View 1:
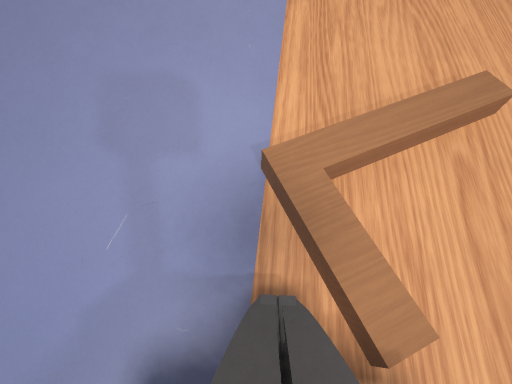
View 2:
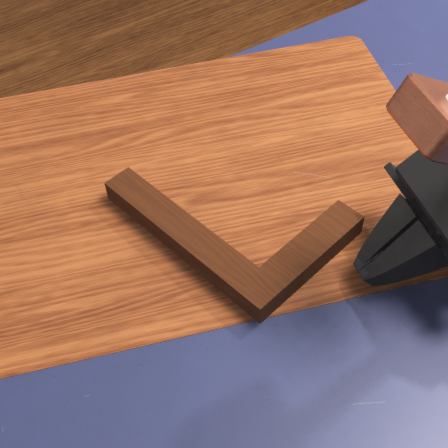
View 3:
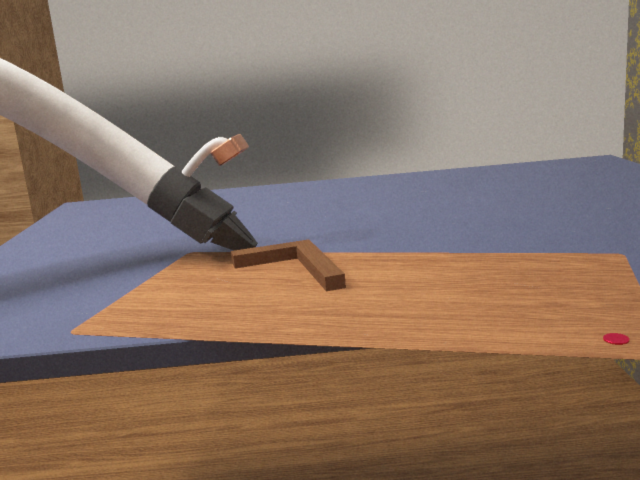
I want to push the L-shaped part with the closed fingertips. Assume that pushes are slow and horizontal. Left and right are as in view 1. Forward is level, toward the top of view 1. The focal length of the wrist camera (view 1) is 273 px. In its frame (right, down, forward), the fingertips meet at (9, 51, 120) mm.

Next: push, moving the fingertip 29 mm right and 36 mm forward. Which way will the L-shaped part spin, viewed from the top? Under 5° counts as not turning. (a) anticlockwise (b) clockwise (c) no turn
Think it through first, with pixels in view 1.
The push goes from (276, 309) to (330, 232).
In view 1, it goes mostly up.
The center of mass is at (378, 165).
The push's line passes through the center of mass.
Pushing up, through the center of mass, slides it with almost no turn.
Answer: c

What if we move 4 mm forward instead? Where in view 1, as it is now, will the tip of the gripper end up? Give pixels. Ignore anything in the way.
(275, 298)

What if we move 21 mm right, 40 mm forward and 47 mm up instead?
(339, 174)
